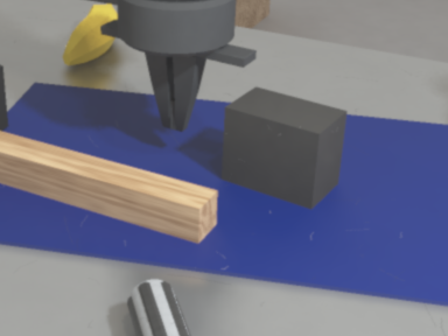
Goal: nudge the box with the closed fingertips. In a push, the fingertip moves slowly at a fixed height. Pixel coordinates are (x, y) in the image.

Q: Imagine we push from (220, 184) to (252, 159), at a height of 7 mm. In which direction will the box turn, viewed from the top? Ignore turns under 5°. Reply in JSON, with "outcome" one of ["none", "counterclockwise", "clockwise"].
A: {"outcome": "clockwise"}
